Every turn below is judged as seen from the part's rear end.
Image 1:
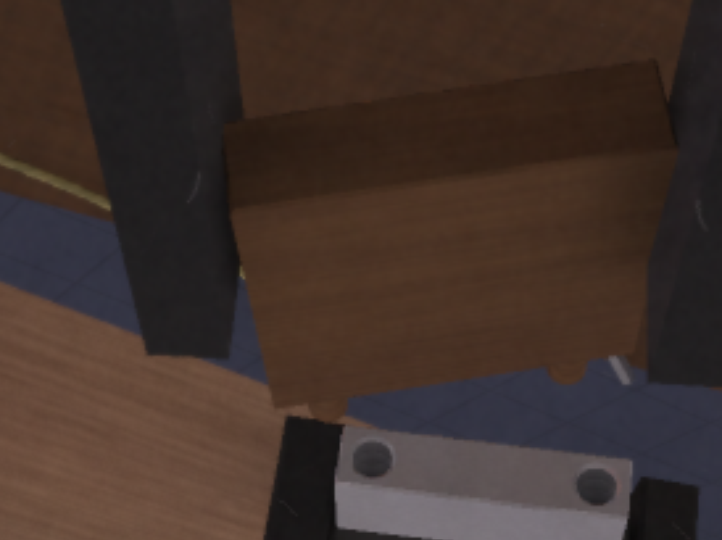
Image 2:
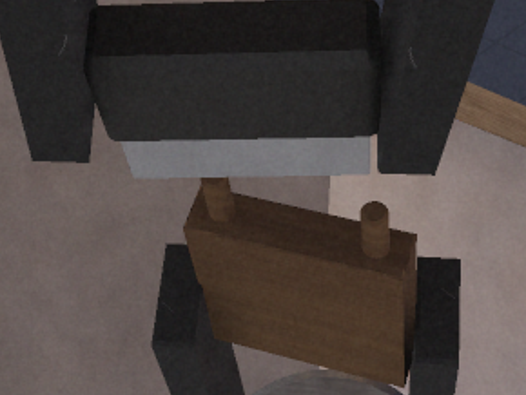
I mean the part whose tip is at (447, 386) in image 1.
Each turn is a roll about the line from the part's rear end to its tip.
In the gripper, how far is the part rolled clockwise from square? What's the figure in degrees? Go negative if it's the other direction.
-12.5
